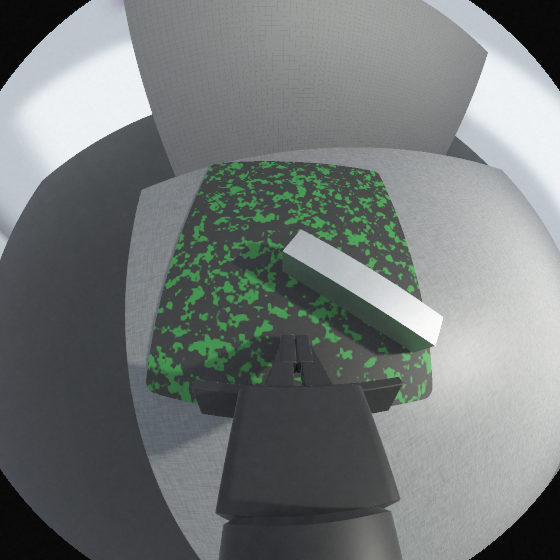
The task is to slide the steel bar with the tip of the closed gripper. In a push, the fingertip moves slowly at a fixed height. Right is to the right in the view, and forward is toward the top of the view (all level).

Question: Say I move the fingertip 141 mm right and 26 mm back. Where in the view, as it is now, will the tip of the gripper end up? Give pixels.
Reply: (453, 355)

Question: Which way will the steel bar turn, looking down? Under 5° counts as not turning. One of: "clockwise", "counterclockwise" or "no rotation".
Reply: no rotation
